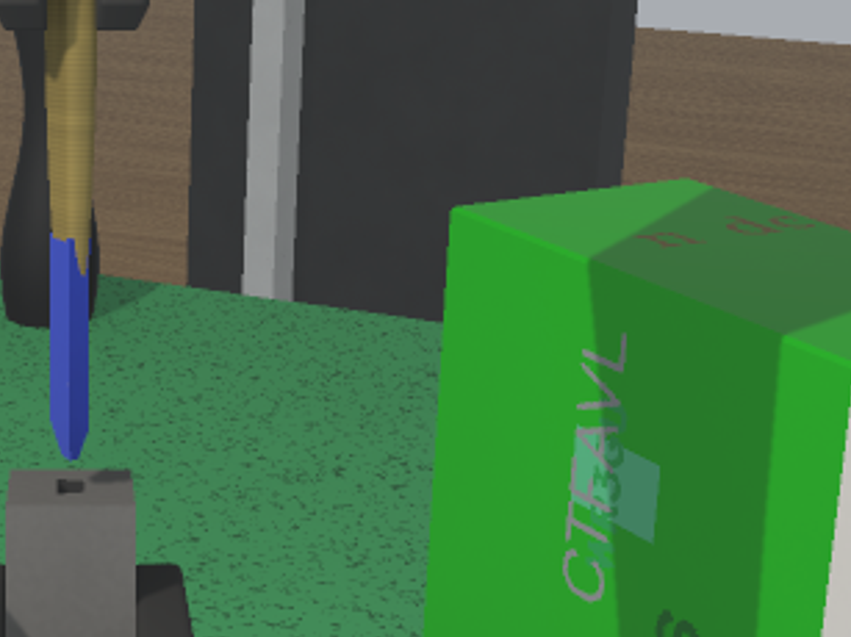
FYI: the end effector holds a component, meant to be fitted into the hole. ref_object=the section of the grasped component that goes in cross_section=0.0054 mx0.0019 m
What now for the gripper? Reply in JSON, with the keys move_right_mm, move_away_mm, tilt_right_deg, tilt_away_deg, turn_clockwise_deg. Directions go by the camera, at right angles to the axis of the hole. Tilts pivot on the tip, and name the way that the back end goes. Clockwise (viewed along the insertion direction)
{"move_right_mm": 0.0, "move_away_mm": 0.0, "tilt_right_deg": 0, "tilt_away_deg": 0, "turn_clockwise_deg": 18}

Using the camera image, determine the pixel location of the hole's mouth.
(70, 486)

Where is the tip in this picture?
(70, 458)

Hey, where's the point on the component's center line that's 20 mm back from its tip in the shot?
(70, 214)

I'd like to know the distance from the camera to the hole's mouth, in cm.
18.4 cm

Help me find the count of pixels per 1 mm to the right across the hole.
12.2

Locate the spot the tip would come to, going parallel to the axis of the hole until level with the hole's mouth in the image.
(70, 486)
